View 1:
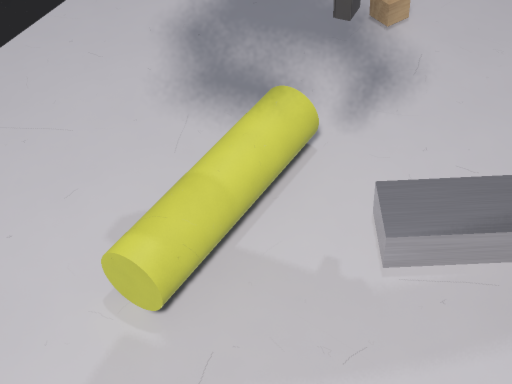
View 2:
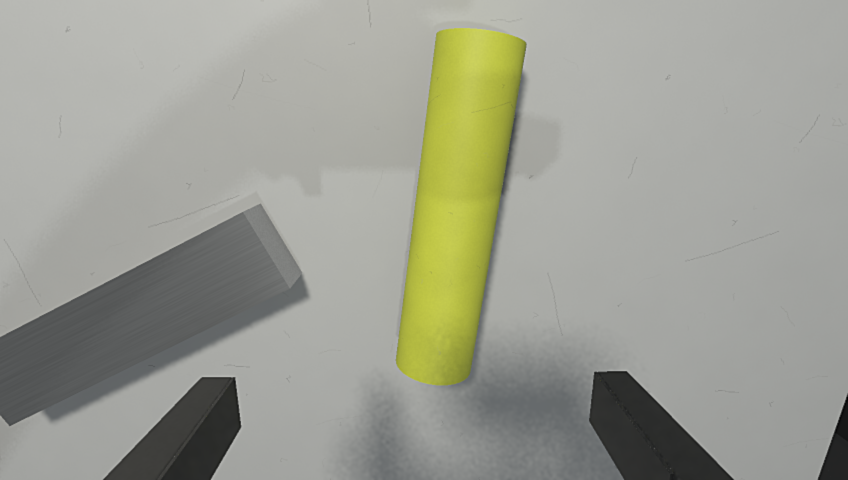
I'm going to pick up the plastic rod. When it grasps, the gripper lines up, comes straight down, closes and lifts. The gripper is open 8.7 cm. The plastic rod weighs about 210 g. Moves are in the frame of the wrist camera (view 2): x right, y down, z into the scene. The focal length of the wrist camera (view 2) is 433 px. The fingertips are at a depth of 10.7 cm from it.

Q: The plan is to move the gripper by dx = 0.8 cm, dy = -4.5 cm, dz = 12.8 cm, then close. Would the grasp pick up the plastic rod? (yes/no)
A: yes

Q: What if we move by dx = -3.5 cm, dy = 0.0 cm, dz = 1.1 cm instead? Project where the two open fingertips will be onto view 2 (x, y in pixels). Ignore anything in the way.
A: [126, 387] and [447, 382]

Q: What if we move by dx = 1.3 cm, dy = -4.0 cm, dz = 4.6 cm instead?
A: [333, 238] and [578, 235]
